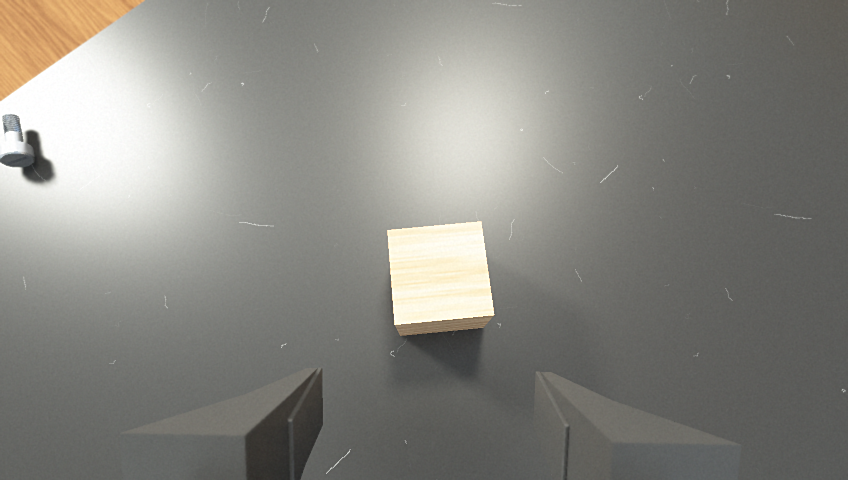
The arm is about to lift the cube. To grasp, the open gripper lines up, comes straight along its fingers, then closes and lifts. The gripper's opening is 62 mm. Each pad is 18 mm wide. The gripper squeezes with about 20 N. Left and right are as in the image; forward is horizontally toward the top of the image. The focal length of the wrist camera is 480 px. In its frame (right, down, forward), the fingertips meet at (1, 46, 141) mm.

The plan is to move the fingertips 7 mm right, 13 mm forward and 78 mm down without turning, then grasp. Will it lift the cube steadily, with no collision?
No.

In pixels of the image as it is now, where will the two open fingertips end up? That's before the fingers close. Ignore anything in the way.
(375, 363) and (511, 366)

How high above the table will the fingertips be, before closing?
12 mm
